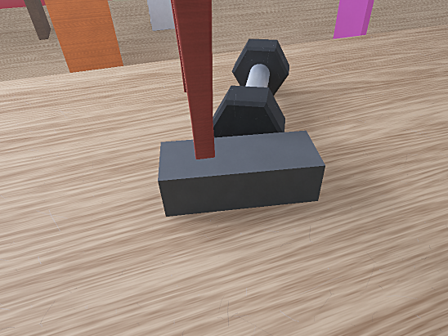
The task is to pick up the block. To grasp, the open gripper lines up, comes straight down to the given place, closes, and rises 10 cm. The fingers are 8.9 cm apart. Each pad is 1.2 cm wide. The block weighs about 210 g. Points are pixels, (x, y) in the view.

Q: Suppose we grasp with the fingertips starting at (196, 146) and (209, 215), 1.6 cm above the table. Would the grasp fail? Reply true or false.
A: false
